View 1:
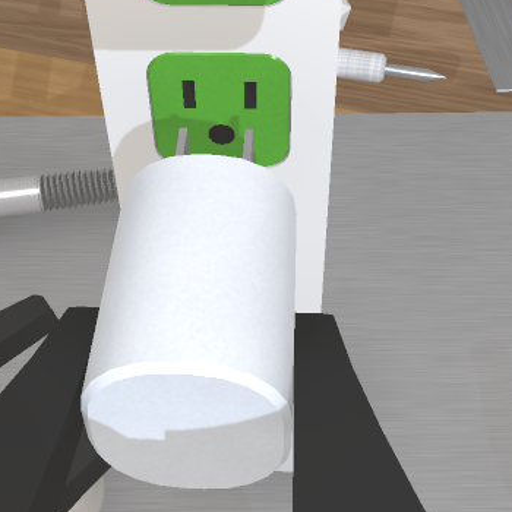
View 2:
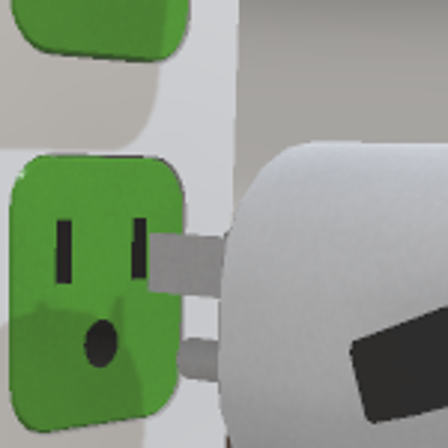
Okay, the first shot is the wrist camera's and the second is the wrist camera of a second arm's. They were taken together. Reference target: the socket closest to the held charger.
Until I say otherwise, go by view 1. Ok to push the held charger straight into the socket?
Yes. It's lined up and straight, so push it straight in.
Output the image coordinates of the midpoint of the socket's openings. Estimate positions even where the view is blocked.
(220, 113)
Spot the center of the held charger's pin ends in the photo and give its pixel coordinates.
(218, 158)
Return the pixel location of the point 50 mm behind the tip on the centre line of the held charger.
(194, 373)
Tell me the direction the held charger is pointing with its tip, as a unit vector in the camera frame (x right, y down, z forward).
[0.05, -0.70, 0.71]
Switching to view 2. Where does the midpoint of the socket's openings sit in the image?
(102, 294)
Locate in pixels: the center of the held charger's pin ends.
(188, 305)
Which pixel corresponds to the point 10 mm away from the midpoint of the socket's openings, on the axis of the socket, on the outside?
(164, 300)
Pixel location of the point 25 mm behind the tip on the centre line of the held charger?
(370, 325)
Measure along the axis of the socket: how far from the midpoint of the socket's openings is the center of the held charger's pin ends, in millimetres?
13.3 mm
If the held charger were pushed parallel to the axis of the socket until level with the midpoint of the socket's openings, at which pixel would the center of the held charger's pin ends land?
(104, 296)
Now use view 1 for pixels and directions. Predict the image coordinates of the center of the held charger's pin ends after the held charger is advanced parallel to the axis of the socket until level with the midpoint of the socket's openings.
(222, 115)
